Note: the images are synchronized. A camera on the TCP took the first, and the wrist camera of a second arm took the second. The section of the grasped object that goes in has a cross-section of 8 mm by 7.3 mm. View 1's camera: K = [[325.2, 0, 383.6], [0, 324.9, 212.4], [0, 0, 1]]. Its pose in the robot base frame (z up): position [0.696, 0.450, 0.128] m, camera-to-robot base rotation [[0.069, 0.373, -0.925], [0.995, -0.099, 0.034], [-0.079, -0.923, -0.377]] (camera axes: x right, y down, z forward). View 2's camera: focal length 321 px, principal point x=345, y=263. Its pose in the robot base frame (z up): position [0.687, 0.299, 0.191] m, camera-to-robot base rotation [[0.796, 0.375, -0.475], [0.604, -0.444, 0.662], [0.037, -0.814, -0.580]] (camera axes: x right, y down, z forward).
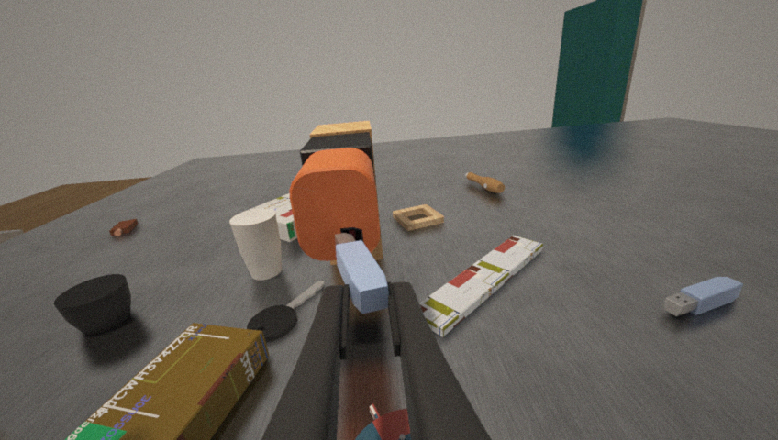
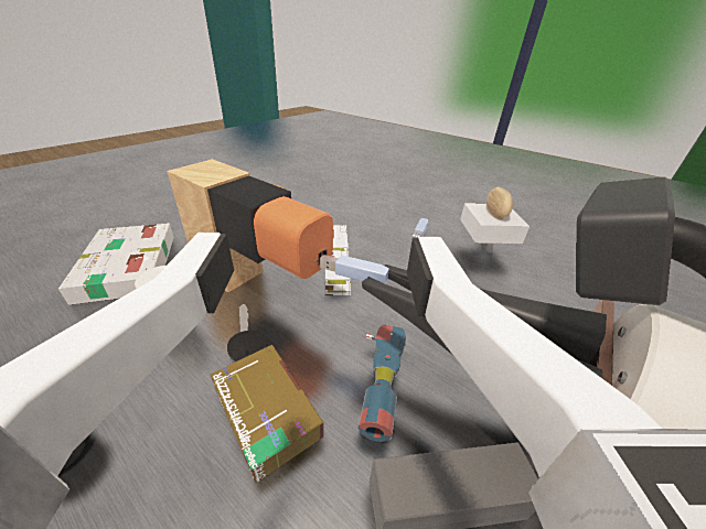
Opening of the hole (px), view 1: x=352, y=237
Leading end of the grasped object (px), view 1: x=343, y=241
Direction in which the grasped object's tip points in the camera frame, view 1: [-0.32, -0.31, 0.89]
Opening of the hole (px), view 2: x=322, y=256
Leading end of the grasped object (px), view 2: x=322, y=260
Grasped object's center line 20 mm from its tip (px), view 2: x=349, y=267
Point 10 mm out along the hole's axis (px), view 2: x=334, y=262
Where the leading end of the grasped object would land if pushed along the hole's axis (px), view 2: x=319, y=259
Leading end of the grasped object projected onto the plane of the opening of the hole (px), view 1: x=343, y=238
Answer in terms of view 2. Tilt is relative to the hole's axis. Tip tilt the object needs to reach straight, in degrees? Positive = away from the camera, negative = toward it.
+10°
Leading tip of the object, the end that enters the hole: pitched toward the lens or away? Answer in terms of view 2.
Toward the lens
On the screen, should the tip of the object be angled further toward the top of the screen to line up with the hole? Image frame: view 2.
Yes
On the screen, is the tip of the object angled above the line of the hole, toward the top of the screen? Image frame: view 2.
No
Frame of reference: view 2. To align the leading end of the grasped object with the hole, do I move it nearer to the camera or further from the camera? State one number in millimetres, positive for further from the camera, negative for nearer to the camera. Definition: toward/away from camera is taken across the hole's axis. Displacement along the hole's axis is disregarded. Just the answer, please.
2.7
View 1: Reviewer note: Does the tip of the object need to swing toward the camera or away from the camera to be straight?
The tip needs to swing 4° toward the camera.
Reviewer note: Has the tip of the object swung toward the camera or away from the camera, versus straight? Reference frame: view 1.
The tip has swung 4° away from the camera.
